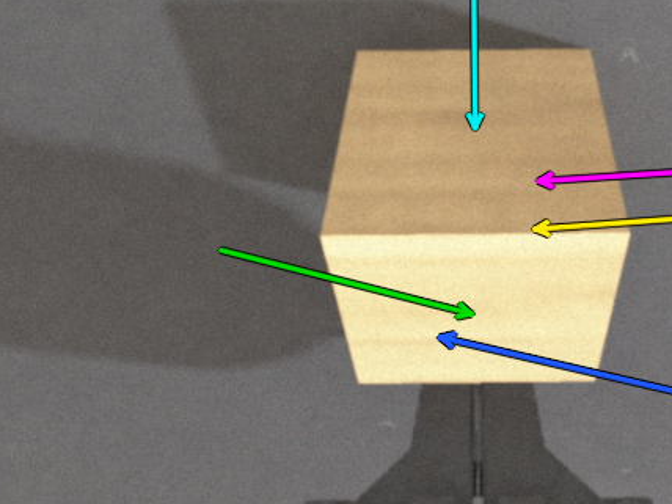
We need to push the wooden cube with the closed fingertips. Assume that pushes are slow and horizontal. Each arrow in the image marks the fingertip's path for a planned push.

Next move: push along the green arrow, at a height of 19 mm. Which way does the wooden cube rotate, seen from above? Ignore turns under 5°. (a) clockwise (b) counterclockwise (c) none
b
